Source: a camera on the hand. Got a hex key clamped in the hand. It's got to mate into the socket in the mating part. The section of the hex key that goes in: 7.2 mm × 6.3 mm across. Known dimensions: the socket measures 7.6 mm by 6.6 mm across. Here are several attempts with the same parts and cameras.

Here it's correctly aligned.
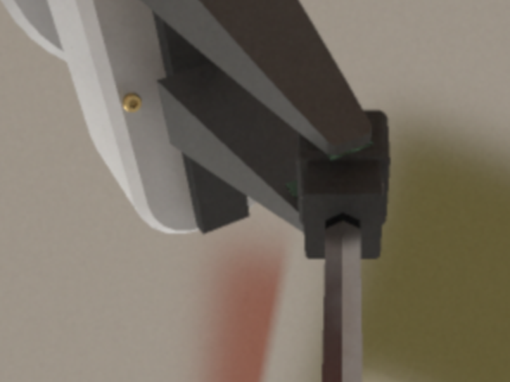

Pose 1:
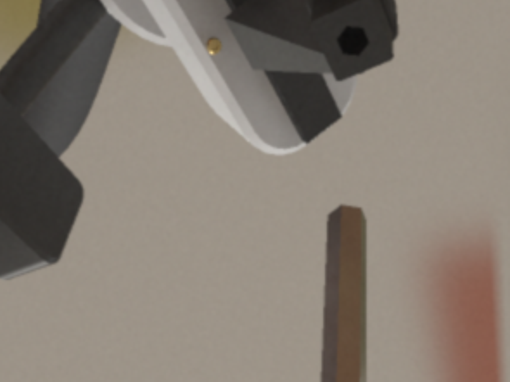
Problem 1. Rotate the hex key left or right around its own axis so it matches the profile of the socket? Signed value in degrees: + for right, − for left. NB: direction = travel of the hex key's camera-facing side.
-6

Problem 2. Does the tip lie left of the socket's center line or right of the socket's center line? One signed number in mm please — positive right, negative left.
-1.3

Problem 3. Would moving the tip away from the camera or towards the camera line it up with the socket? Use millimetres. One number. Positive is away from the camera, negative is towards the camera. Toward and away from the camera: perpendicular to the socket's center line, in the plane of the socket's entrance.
-0.6

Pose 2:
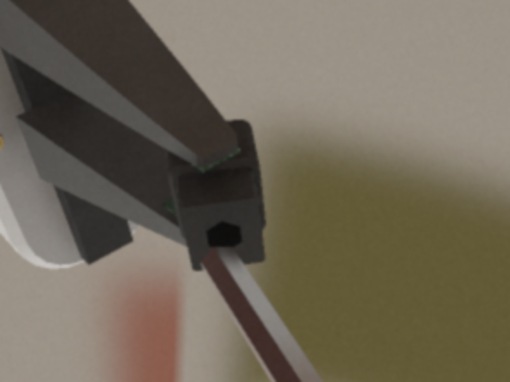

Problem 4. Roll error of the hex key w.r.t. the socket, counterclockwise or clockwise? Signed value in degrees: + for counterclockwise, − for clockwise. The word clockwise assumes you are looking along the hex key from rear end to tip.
7

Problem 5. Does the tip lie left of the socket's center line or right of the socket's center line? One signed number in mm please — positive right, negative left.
-1.8

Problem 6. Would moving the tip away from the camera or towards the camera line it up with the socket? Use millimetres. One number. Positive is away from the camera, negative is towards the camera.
0.7

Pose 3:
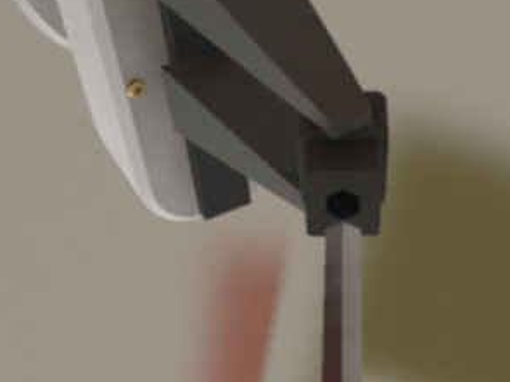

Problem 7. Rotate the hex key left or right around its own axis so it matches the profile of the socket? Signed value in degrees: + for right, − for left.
0

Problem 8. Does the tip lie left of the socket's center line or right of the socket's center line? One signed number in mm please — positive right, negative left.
0.0

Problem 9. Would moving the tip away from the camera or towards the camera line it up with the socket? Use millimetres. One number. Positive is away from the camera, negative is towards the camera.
0.0

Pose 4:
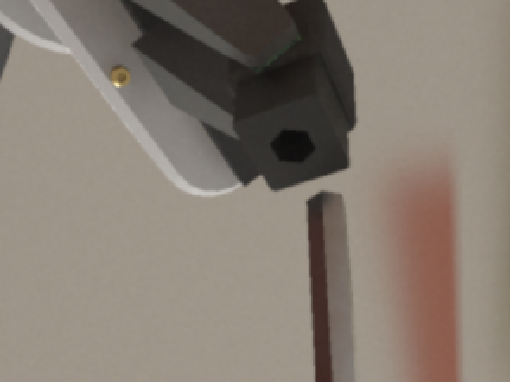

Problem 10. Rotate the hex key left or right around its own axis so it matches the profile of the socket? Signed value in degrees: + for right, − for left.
-9

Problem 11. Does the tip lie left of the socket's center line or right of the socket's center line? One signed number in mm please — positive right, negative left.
5.5

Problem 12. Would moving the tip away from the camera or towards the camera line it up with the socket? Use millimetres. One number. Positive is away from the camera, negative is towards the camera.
-11.6

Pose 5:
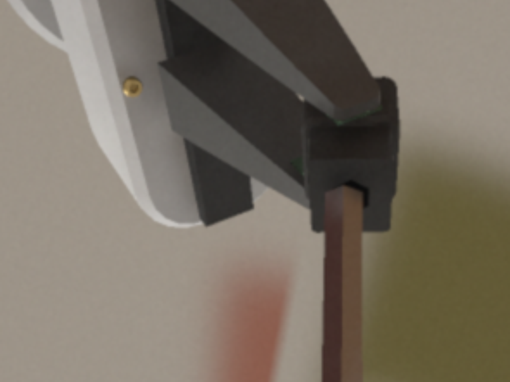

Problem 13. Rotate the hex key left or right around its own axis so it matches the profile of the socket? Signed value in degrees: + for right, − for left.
1

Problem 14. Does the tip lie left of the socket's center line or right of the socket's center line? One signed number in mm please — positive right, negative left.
-1.2

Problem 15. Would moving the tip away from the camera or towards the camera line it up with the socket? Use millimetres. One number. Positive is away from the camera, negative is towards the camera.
1.2

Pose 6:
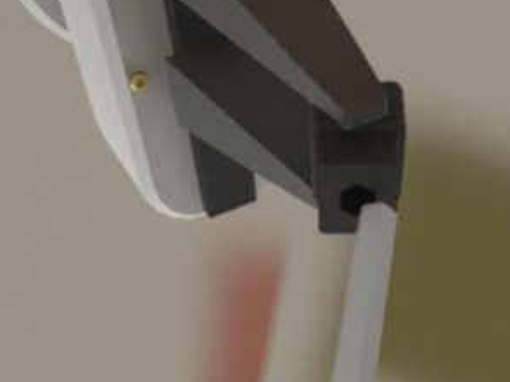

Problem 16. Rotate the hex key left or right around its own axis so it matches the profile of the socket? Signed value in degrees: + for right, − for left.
-12

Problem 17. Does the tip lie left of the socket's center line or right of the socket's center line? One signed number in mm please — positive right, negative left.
3.5

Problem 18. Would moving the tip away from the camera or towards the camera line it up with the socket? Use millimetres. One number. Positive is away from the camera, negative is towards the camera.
0.1

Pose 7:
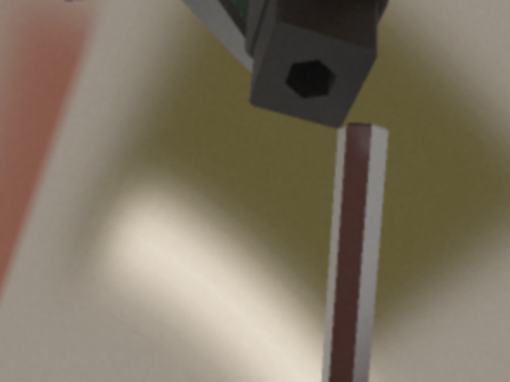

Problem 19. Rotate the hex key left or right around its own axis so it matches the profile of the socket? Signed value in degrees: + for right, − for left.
0

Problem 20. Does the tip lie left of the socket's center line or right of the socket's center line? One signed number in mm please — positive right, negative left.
7.7

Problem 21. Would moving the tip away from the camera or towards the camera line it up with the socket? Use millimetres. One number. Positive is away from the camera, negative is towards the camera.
-3.3
